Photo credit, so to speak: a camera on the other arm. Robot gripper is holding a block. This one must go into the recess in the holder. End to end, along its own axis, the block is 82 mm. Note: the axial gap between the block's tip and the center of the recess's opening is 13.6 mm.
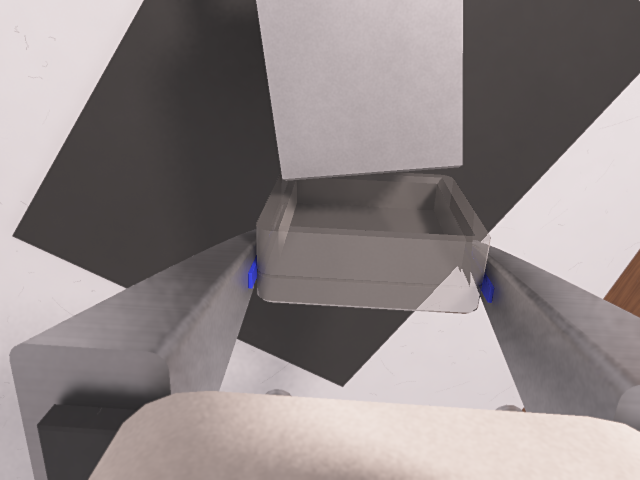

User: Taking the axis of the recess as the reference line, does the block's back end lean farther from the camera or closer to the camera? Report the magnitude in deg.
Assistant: 1 deg closer

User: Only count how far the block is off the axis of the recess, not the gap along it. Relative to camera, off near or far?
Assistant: Far

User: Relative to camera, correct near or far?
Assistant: Near

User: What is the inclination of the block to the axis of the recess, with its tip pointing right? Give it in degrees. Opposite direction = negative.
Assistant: 8

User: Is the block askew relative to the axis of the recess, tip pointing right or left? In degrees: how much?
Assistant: 8 deg right
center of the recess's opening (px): x=369, y=197
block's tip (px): x=371, y=152
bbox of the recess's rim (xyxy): [278, 171, 467, 233]
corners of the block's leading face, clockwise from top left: x=307, y=141, x=439, y=129, x=459, y=167, x=286, y=180
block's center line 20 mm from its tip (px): x=367, y=93
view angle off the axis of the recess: 71 deg
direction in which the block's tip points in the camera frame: [0.11, 0.91, 0.40]
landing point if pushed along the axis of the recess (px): x=368, y=189
